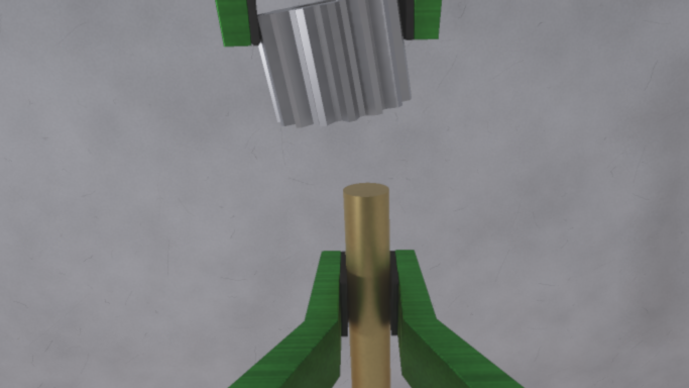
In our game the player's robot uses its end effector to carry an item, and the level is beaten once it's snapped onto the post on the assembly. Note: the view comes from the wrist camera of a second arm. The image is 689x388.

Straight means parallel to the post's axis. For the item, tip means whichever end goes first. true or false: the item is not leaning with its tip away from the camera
false

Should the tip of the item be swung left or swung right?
It should be swung left.

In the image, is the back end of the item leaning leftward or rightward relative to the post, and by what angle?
Leftward, 9°

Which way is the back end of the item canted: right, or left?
It's canted left.

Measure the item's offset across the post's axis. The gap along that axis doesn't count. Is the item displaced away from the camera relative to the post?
No

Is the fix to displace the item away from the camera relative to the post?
Yes

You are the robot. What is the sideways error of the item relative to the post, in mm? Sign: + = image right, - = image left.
-4 mm

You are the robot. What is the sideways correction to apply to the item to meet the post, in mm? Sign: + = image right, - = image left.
+4 mm

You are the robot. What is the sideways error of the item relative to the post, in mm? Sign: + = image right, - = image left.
-4 mm
